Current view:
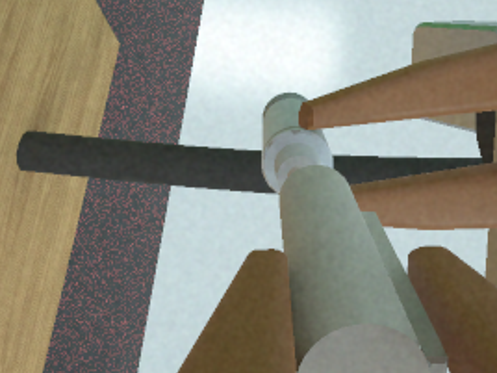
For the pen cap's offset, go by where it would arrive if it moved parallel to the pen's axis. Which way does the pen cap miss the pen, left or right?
right
